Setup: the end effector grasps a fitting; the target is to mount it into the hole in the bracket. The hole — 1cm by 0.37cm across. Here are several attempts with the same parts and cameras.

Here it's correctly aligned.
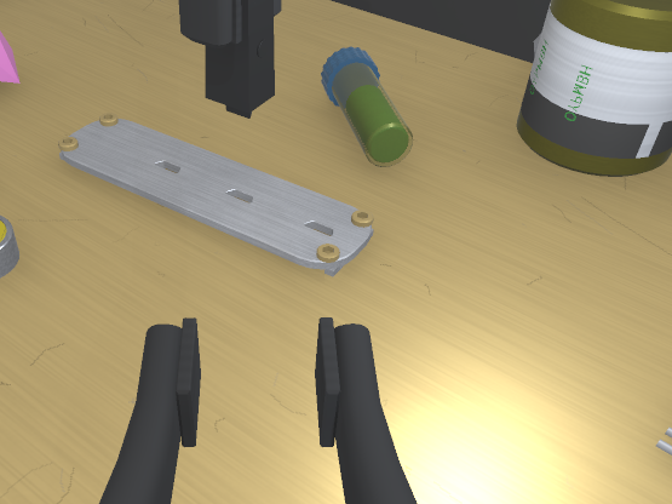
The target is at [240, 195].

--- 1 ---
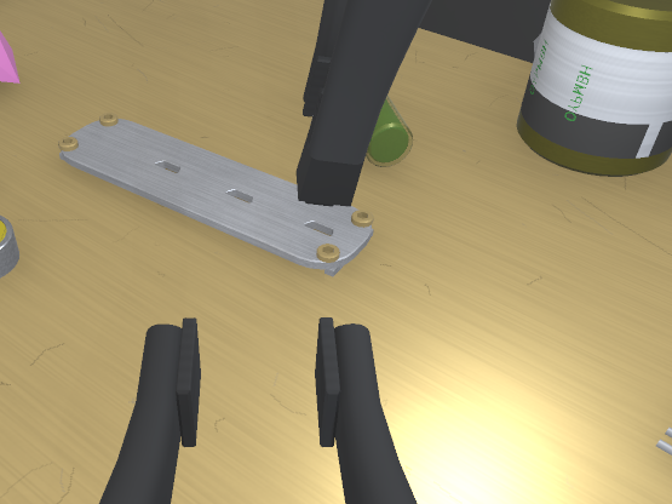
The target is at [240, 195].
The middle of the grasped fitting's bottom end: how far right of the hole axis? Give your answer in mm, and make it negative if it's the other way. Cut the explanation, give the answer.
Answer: 24

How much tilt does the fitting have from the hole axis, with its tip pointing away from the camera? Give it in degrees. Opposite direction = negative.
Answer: 6
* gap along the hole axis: 9 mm
